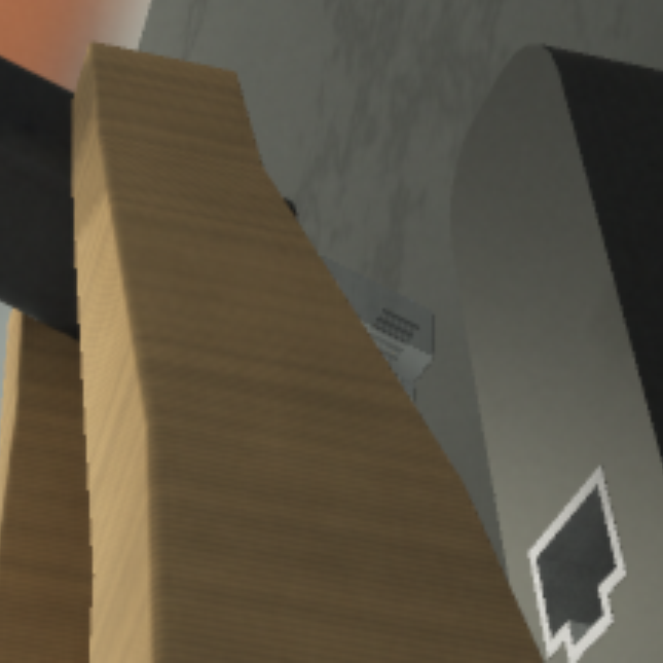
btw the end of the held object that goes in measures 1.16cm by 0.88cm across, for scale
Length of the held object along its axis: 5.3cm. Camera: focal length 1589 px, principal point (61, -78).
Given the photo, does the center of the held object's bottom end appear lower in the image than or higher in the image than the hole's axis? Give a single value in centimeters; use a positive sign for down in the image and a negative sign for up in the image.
-1.22

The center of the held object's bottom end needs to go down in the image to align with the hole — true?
Yes

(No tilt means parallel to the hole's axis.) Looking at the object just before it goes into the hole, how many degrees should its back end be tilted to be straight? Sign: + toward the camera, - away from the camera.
+3°

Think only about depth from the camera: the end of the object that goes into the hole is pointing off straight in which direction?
Toward the camera

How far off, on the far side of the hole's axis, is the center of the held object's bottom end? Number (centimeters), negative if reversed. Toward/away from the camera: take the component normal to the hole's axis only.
0.87

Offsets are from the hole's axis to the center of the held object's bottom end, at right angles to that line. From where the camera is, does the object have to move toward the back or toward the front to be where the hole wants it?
front

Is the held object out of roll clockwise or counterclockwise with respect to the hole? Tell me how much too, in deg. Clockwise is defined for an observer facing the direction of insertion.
Counterclockwise, 13°

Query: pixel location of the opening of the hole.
(574, 562)

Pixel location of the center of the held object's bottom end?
(403, 380)

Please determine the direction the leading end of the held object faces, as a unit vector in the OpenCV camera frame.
[0.90, 0.44, -0.03]

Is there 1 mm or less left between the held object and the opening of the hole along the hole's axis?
No

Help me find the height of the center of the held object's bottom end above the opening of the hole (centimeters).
1.30 cm

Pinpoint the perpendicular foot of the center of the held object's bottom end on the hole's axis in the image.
(425, 535)

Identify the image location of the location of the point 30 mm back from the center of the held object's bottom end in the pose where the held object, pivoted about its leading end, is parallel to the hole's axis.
(76, 318)
